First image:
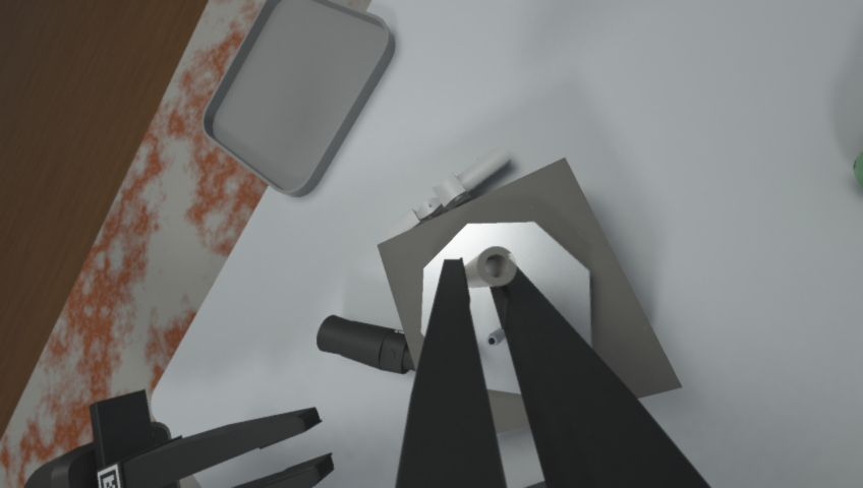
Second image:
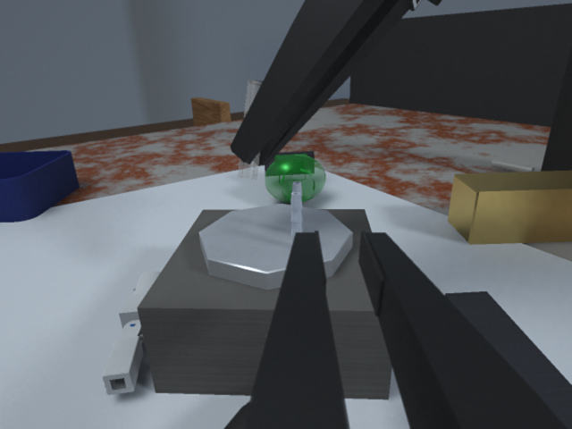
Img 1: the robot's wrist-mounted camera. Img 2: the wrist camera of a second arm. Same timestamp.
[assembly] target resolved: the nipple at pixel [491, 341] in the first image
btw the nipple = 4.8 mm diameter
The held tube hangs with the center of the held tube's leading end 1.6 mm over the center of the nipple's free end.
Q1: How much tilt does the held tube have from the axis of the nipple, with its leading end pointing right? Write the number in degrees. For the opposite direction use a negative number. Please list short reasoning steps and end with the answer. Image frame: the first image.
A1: Leading end at (472, 275)
30 mm back along its center line: (486, 269)
If it were straight, that would be at (446, 270)
The difference has a component of 37.9 px right
At about 3.65 px/mm, that's 37.9 / 3.65 = 10.4 mm
Its back end leans asin(10.4 / 30) = 20° that way, so its leading end points left
=> -20
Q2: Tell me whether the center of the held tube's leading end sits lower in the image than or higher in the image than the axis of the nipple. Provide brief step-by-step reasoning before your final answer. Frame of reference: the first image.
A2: Leading end at (472, 275), nipple at (491, 341)
Gap along the axis ≈ 1.6 mm
Pushed straight on, it lands at (473, 275)
Its miss has a component of 65.3 px up in the image
Scale that way ≈ 2.89 px/mm
Offset = 65.3 / 2.89 = 22.6 mm
=> Higher
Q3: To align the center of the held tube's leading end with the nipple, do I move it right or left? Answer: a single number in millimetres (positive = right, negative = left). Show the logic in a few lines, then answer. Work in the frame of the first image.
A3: Leading end at (472, 275), nipple at (491, 341)
Gap along the axis ≈ 1.6 mm
Pushed straight on, it lands at (473, 275)
Its miss has a component of 16.8 px left
Scale that way ≈ 2.82 px/mm
Offset = 16.8 / 2.82 = 6.0 mm
=> 6.0
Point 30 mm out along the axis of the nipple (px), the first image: (471, 357)
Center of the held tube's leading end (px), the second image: (247, 178)
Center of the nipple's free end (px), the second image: (297, 182)
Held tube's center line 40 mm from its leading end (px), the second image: (256, 91)
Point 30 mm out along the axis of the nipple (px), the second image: (295, 116)
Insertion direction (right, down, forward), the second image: [0.03, 0.92, 0.39]
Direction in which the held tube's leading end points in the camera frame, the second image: [-0.12, 0.99, 0.08]
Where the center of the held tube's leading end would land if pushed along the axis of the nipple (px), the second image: (247, 181)
